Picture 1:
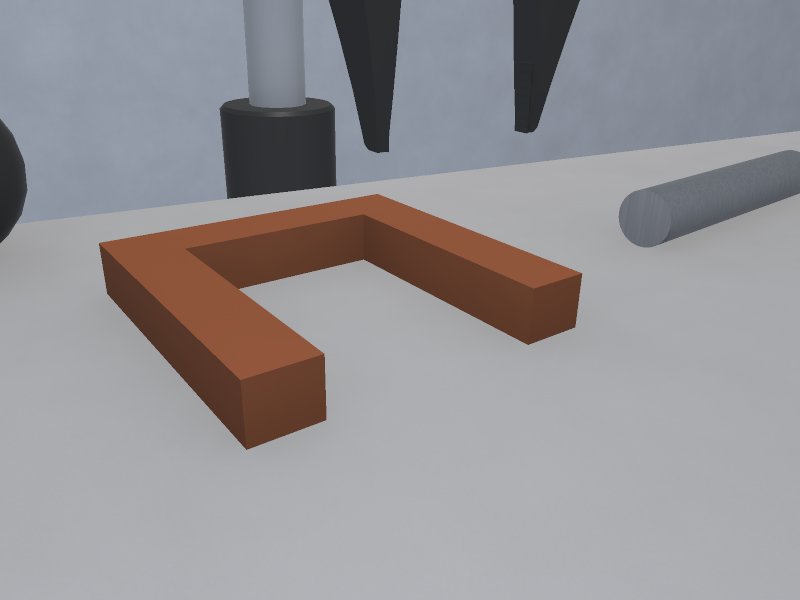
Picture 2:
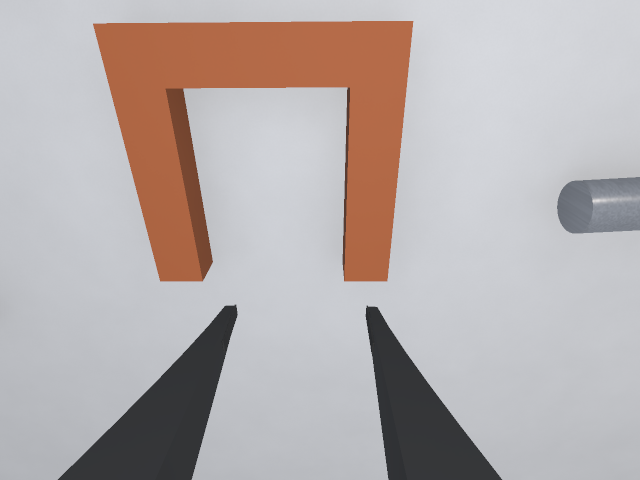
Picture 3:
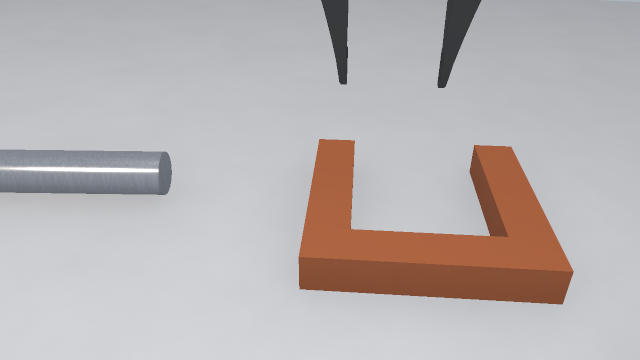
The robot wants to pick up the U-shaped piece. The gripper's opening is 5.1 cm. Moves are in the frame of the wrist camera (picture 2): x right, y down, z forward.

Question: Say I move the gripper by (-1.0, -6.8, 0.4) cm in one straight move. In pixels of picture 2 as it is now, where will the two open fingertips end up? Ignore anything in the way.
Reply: (215, 141) and (340, 142)

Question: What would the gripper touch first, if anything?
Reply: Nothing

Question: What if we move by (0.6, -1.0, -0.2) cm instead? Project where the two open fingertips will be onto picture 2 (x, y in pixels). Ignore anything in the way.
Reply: (250, 285) and (381, 286)

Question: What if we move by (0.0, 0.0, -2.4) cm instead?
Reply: (220, 324) and (375, 325)

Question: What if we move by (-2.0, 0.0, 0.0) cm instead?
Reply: (187, 309) and (316, 310)
